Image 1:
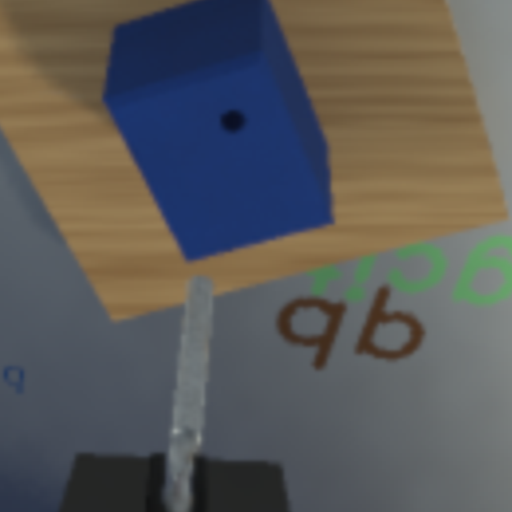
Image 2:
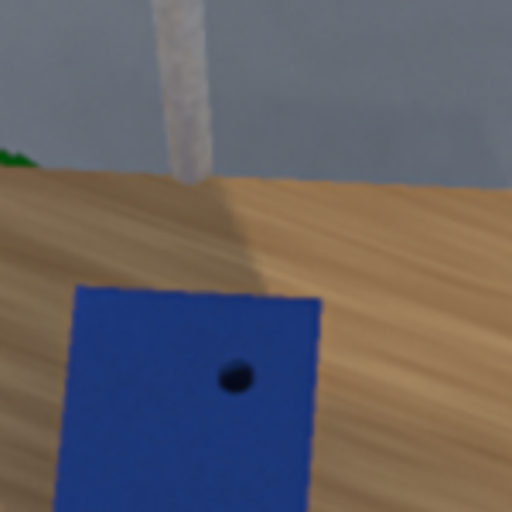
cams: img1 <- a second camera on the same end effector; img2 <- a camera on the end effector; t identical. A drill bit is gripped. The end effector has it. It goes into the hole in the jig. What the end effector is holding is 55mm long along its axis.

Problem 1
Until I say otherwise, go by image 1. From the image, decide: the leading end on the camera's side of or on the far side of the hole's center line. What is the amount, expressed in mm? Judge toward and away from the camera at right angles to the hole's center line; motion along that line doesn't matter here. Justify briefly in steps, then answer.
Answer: Image 1: leading end at (201, 283), hole at (233, 121)
Image 2: leading end at (191, 167), hole at (236, 375)
Let g be the gap along the axis, d the offset away from image 1's camera, and s the offset to the right in image 1
s ≈ -3.5 mm
In image 1 it looks 19.1 mm out along the axis: 0.57 g + 0.82 d + 0.01 s = 19.1
In image 2 it looks 14.8 mm out along the axis: 0.44 g - 0.81 d - 0.38 s = 14.8
Solving: g = 32.3 mm, d = 0.9 mm
So: 0.9 mm to the far side
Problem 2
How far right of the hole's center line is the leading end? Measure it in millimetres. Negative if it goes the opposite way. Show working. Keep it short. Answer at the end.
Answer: Leading end at (201, 283), hole at (233, 121)
Gap along the axis ≈ 32.4 mm
Pushed straight in, it lands at (207, 125)
Its miss has a component of 25.4 px left
Scale that way ≈ 7.33 px/mm
Offset = 25.4 / 7.33 = 3.5 mm
So: -3.5
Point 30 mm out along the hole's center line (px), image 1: (230, 265)
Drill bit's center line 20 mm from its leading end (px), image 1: (189, 406)
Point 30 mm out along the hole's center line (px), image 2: (238, 193)
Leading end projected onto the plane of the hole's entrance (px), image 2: (198, 368)
